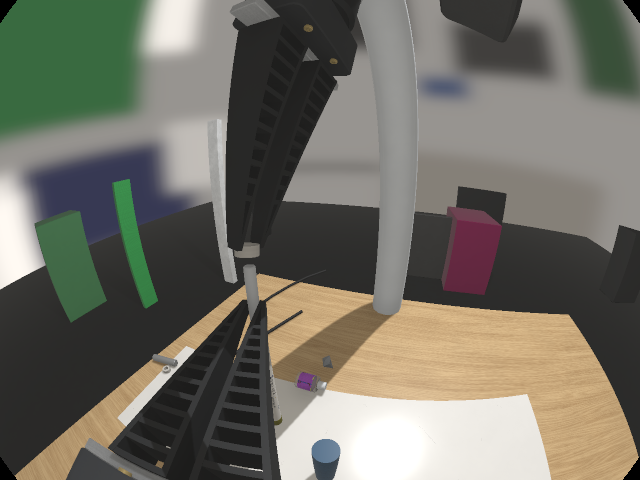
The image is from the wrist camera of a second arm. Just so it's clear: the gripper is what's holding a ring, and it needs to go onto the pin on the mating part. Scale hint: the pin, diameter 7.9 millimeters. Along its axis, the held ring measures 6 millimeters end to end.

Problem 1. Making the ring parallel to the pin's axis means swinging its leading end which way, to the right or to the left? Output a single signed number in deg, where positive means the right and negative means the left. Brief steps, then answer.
Leading end at (246, 255)
10 mm back along its center line: (246, 238)
If it were straight, that would be at (245, 238)
The difference has a component of 1.2 px to the right
At about 1.74 px/mm, that's 1.2 / 1.74 = 0.7 mm
Its tail end leans asin(0.7 / 10) = 4° that way, so its leading end points to the left
Answer: 4

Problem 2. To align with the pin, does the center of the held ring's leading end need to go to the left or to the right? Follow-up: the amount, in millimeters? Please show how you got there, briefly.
Leading end at (246, 255), pin at (249, 265)
Gap along the axis ≈ 9.2 mm
Pushed straight on, it lands at (248, 270)
Its miss has a component of 1.3 px to the left
Scale that way ≈ 1.64 px/mm
Offset = 1.3 / 1.64 = 0.8 mm
Answer: Right, 0.8 mm

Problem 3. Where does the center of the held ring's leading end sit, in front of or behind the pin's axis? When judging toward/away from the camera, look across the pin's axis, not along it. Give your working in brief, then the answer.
Leading end at (246, 255), pin at (249, 265)
Gap along the axis ≈ 9.2 mm
Pushed straight on, it lands at (248, 270)
Its miss has a component of 4.8 px toward the viewer
Scale that way ≈ 0.51 px/mm
Offset = 4.8 / 0.51 = 9.4 mm
Answer: In front

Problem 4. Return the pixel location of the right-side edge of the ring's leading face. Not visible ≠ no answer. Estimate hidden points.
(259, 255)

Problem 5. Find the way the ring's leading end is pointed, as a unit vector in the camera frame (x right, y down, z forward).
[-0.03, 0.99, 0.13]

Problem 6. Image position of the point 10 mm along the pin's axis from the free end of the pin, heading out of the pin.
(247, 250)

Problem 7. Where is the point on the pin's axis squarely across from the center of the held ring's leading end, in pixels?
(247, 251)
